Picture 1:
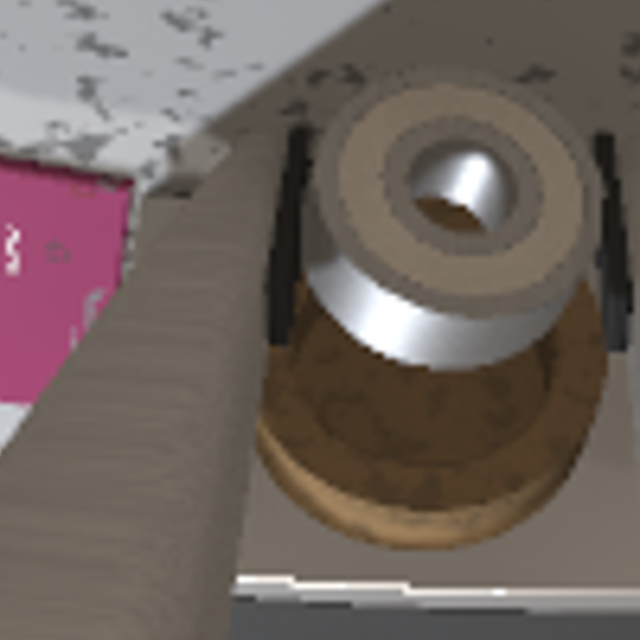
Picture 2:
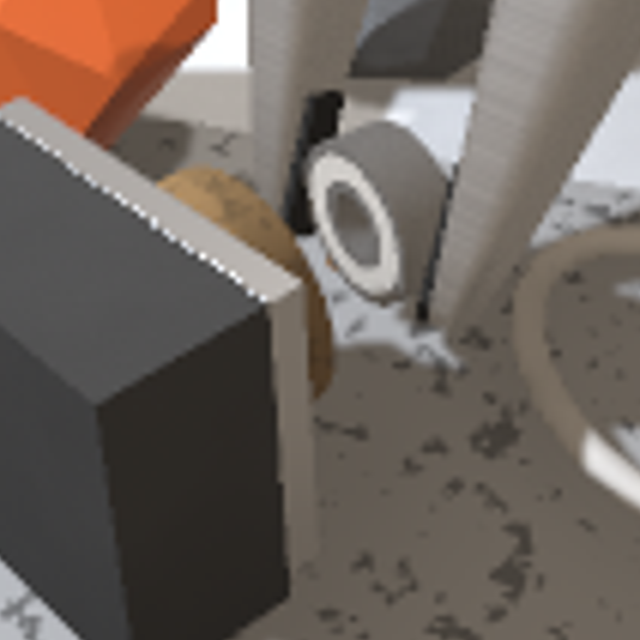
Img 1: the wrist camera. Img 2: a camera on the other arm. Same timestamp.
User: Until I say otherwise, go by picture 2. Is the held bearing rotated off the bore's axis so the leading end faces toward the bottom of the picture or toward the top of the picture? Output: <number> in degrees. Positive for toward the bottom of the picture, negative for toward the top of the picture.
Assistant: -6
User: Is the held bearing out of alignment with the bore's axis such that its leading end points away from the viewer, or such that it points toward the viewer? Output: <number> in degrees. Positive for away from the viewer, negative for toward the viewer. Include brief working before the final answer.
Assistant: Leading end at (353, 225)
10 mm back along its center line: (399, 204)
If it were straight, that would be at (394, 201)
The difference has a component of 3.5 px toward the viewer
At about 3.16 px/mm, that's 3.5 / 3.16 = 1.1 mm
Its back end leans asin(1.1 / 10) = 6° that way, so its leading end points away from the viewer
Answer: 6
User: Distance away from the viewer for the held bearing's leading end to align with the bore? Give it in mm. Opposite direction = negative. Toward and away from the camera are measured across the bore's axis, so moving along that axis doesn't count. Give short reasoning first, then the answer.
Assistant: Picture 2: leading end at (353, 225), bore at (245, 286)
Picture 1: leading end at (438, 241), bore at (425, 343)
Let g be the gap along the axis, d the offset away from picture 2's camera, and s the offset downward in picture 2
s ≈ 0.0 mm
In picture 2 it looks 21.9 mm out along the axis: 0.88 g - 0.48 d = 21.9
In picture 1 it looks 11.4 mm out along the axis: 0.45 g + 0.57 d + 0.69 s = 11.4
Solving: g = 25.0 mm, d = 0.2 mm
Answer: -0.2
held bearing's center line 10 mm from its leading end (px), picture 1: (458, 196)
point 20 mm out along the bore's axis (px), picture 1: (435, 264)
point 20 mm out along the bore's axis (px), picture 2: (332, 236)
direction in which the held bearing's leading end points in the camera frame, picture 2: [-0.87, 0.35, -0.35]
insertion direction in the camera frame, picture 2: [-0.79, 0.41, -0.46]
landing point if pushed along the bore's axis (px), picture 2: (245, 287)
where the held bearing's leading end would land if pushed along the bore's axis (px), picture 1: (424, 342)
